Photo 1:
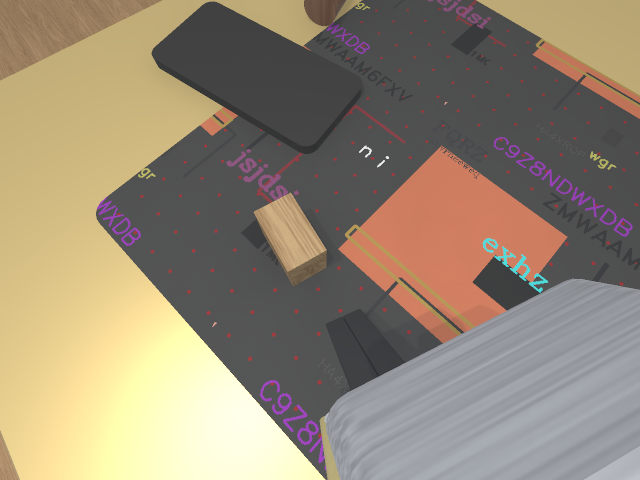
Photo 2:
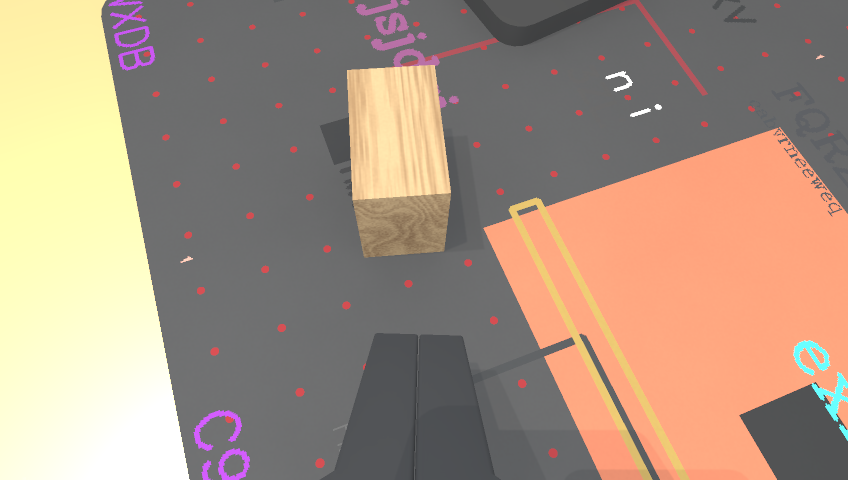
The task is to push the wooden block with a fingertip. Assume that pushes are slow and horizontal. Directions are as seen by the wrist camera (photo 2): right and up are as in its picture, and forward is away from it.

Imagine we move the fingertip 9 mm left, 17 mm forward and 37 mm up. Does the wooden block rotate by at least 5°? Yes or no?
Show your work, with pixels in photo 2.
The push goes from (417, 386) to (377, 205).
In photo 2, it goes mostly up.
The center of mass is at (397, 165). Projected to the push's height, it's at (397, 149).
The push's line passes left of the center of mass.
Pushing up, left of the center of mass, turns it clockwise.
Answer: Yes
